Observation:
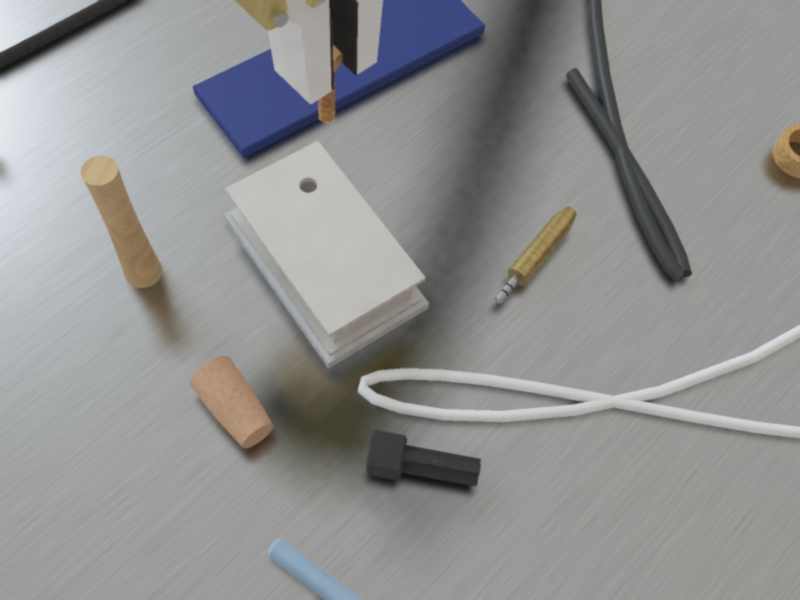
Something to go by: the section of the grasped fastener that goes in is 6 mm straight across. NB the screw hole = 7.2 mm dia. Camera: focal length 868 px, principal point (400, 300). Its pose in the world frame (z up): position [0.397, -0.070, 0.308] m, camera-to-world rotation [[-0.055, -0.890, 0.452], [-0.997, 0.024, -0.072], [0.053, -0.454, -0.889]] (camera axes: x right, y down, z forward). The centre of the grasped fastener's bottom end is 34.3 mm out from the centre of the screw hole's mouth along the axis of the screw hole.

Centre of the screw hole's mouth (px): (308, 185)
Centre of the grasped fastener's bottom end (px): (326, 117)
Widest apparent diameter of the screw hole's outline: 18 px
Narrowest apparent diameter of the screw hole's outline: 15 px
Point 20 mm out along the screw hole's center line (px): (306, 154)
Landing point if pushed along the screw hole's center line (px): (328, 172)
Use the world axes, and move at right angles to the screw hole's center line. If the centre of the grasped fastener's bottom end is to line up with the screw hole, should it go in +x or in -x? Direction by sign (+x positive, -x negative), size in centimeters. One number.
-0.57
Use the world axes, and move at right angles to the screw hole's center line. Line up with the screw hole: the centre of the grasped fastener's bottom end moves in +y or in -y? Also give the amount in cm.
+y, 0.81 cm
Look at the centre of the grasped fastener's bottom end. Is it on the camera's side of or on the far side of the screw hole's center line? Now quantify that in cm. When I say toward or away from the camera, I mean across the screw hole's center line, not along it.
Far side, 0.54 cm
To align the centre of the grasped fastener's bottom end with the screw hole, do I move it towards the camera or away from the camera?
Towards
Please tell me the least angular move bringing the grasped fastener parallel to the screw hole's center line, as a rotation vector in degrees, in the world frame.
[-1, -8, 0]
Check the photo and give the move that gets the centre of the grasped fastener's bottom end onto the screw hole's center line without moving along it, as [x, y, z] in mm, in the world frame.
[-5.7, 8.1, 0.0]
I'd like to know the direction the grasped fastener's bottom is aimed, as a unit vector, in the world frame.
[-0.14, 0.02, -0.99]
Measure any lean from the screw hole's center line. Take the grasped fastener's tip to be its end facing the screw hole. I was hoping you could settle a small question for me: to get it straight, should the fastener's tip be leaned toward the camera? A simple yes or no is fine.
No
